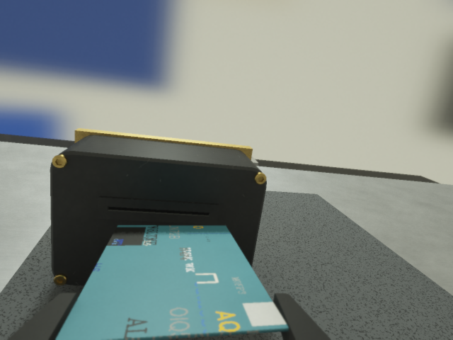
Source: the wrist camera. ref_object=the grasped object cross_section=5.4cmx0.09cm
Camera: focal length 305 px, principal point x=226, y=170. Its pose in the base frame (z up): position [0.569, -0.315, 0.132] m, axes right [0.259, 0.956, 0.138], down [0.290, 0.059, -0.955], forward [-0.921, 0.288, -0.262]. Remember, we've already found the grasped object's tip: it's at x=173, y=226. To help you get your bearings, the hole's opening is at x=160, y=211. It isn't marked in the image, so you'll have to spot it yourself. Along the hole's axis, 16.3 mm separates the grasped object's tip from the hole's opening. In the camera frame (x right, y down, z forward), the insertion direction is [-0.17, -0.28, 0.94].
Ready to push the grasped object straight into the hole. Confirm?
Not yet. Tilt the grasped object's tail end 10° farther from the camera, pivoting on its tip. Roll it 3° clockwise, as seen from its tail end. Move the grasped object 7 mm left and 1 mm closer to the camera. Then guide it straight in.
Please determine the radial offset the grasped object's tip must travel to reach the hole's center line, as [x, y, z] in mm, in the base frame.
[-0.7, -7.3, 0.3]
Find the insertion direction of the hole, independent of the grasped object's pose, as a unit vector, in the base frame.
[-1.00, 0.10, 0.00]
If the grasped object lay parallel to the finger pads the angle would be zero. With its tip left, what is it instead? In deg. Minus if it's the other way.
4
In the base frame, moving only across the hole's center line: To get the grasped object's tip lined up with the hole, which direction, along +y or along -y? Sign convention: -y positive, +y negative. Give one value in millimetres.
7
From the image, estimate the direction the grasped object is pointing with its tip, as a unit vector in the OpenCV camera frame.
[-0.19, -0.12, 0.98]
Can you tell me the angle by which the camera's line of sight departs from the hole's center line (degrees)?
24
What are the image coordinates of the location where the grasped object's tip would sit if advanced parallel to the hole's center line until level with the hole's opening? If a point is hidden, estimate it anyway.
x=173, y=212
